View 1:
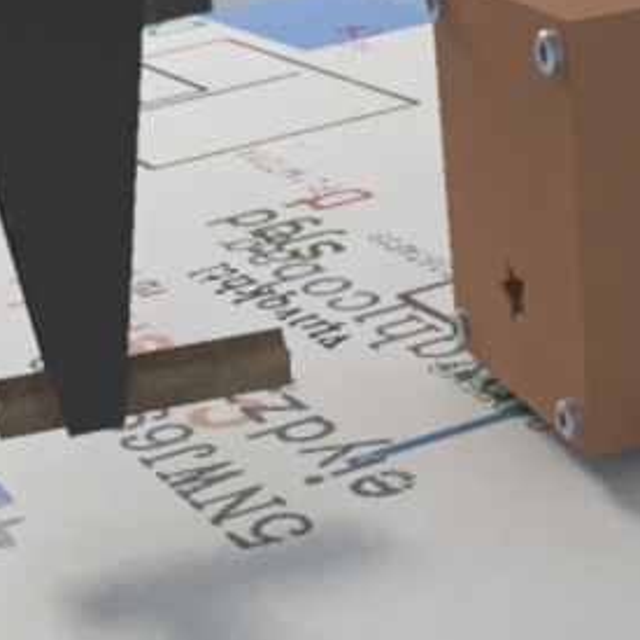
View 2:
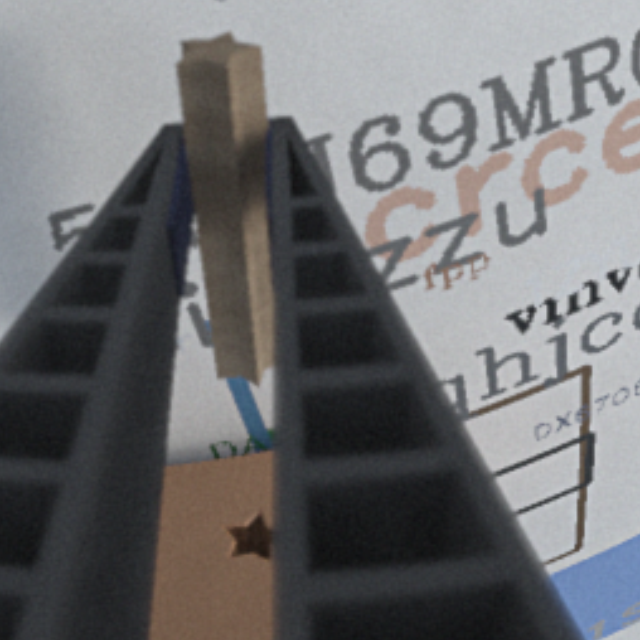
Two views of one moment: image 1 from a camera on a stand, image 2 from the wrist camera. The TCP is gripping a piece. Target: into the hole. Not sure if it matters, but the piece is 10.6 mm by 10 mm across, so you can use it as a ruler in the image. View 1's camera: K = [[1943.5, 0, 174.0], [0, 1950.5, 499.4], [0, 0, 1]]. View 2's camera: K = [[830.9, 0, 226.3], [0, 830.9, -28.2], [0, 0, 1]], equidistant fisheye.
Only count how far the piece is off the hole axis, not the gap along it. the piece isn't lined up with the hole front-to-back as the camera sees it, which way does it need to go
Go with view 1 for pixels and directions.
forward, toward the camera

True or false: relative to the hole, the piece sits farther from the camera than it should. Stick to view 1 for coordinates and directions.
True

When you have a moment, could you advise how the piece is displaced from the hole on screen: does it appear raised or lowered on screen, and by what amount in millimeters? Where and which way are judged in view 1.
Lowered, 2.6 mm

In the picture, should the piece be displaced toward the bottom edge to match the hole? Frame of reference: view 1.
No
